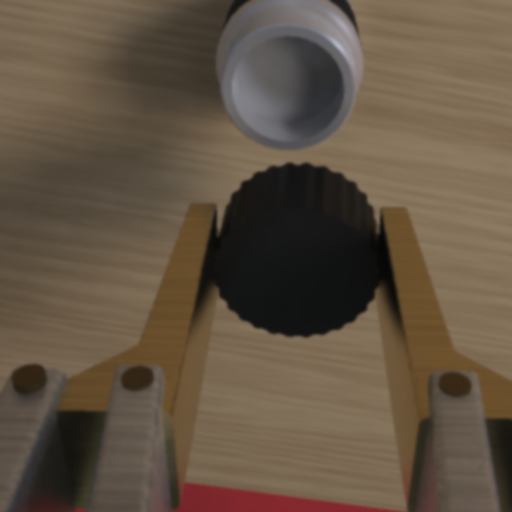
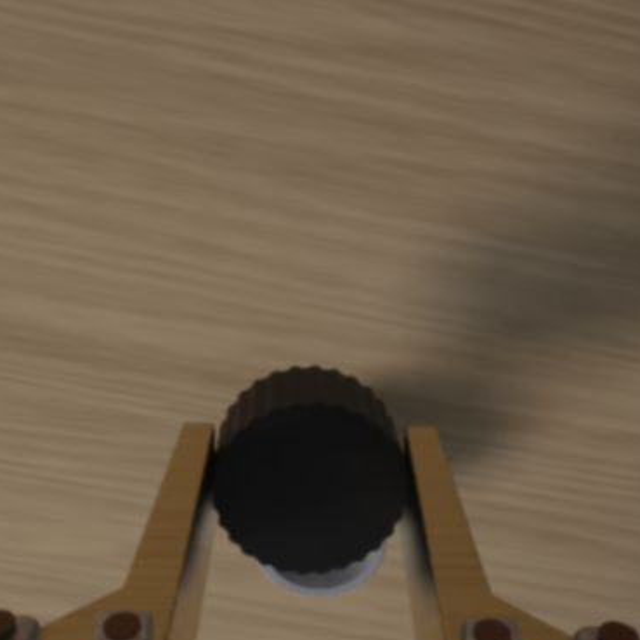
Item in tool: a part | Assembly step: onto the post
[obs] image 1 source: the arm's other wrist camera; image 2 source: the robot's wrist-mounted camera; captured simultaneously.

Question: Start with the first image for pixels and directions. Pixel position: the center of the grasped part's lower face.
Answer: (299, 228)

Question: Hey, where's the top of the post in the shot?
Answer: (288, 90)

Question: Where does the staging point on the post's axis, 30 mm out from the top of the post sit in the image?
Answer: (284, 155)

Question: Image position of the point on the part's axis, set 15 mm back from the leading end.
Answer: (296, 270)

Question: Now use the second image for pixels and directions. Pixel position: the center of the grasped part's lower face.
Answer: (307, 448)

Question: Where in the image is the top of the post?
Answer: (319, 545)

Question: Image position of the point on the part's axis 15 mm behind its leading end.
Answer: (309, 487)

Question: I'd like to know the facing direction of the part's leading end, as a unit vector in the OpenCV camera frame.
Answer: [-0.04, -0.43, 0.90]

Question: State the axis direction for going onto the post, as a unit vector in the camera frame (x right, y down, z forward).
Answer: [0.01, -0.47, 0.88]

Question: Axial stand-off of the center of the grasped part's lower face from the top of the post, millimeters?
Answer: 9.0 mm

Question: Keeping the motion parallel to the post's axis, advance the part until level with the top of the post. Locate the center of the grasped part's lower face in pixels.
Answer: (307, 426)

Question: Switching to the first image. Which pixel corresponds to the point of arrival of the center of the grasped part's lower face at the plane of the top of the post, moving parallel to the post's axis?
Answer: (300, 207)

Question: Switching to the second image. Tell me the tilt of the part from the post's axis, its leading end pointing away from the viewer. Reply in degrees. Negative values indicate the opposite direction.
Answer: 3

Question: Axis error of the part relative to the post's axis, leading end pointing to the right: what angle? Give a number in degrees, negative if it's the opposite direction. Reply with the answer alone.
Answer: -2

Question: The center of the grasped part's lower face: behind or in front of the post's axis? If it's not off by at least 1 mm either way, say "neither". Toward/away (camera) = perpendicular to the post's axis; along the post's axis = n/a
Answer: In front

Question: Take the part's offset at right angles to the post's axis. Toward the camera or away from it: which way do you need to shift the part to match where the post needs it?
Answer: Away

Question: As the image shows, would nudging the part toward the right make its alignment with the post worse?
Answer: No

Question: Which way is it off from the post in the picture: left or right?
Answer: Left

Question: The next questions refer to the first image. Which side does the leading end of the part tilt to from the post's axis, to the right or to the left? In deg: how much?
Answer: Right, 2°
